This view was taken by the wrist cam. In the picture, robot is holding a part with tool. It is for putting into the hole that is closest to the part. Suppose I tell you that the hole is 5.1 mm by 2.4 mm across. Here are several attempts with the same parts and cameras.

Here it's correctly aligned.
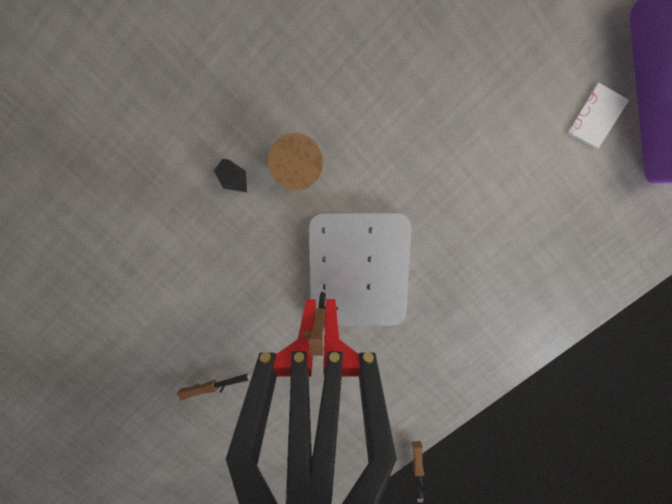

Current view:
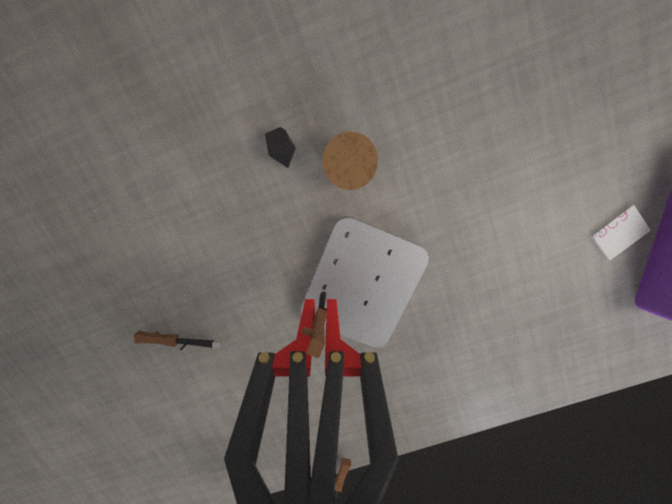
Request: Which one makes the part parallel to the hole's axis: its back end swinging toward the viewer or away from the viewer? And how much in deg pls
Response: 0 degrees
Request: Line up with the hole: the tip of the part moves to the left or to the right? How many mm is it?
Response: 0 mm
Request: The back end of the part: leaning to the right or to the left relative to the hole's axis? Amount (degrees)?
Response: 0 degrees
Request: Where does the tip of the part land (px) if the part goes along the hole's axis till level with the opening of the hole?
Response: (324, 287)
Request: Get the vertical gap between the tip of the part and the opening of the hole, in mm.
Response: 9
